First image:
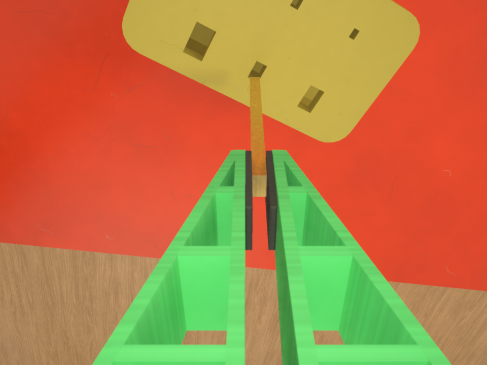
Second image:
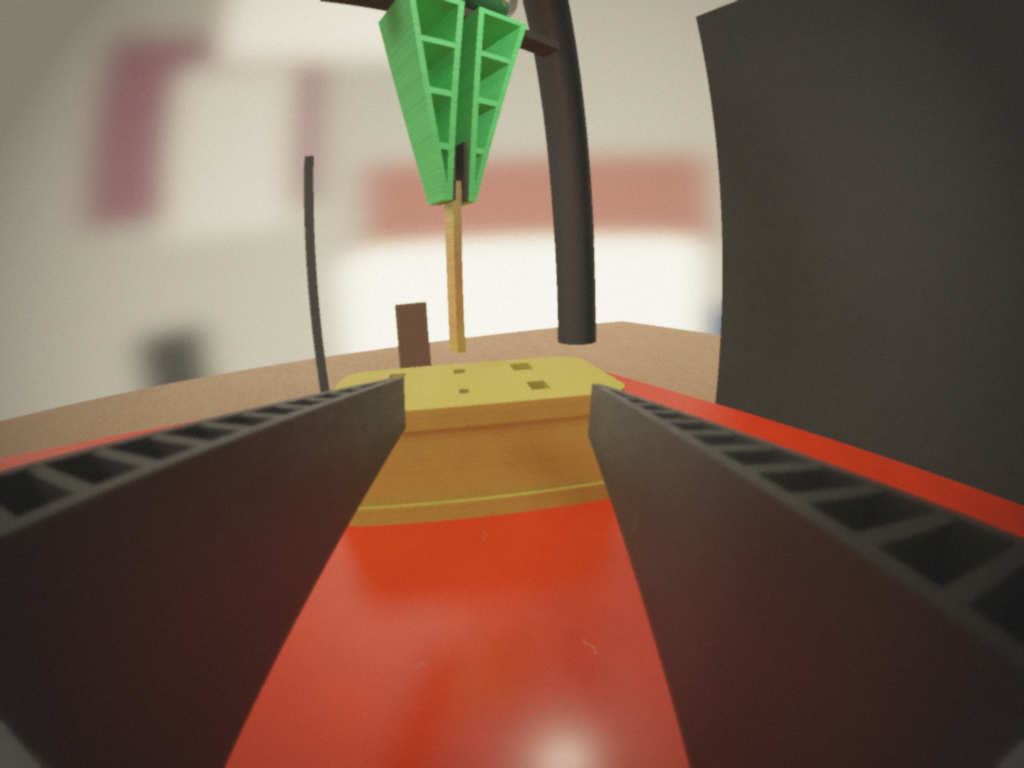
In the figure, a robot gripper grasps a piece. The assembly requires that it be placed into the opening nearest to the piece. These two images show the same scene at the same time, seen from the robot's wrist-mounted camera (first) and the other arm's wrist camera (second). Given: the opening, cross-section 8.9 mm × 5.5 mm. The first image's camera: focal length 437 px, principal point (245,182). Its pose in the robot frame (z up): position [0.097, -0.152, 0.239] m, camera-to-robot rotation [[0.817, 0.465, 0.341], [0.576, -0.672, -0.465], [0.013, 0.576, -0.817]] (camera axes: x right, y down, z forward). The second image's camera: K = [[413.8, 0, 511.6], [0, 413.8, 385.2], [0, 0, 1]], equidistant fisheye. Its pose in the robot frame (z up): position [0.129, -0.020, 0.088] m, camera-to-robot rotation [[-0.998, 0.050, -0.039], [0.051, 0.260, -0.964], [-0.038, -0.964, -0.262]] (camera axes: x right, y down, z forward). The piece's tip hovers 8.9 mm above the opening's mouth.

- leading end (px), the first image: (254,85)
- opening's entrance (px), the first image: (257,71)
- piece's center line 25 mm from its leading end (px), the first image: (255,109)
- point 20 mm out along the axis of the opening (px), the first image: (258,89)
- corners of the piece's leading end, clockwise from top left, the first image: (249,77), (259,77), (259,93), (249,93)
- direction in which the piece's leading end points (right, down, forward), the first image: [0.00, -0.56, 0.83]
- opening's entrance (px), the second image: (459,371)
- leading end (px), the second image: (457,351)
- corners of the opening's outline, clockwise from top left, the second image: (453,369), (464,368), (465,372), (453,373)
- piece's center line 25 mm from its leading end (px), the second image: (455,298)
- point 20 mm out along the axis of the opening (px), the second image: (456,328)
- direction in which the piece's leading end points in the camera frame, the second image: [0.02, 0.96, 0.27]
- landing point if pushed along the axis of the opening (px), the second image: (458,369)
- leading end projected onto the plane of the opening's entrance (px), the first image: (254,77)
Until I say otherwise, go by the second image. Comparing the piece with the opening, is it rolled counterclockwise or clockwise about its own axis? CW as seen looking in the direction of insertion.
counterclockwise
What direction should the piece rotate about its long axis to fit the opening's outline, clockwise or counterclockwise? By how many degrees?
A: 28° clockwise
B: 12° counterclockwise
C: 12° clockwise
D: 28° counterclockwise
A
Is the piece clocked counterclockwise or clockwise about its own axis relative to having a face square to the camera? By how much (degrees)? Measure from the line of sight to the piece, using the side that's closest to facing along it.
Can't tell exactly from this view: somewhere between 16° counterclockwise and 45° counterclockwise. A closer look or another angle would help.
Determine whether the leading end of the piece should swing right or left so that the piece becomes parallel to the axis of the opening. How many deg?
1° right
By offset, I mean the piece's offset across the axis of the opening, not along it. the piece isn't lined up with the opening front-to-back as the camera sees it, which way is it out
back, away from the camera
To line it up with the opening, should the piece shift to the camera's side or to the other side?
the camera's side
